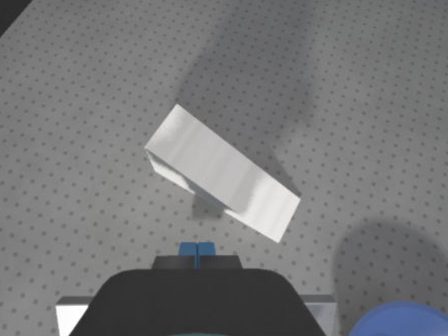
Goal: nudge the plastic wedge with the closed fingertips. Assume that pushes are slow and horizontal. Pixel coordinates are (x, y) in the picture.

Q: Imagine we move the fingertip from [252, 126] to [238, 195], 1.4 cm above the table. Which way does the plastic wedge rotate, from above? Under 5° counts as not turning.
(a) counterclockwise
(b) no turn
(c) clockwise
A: c
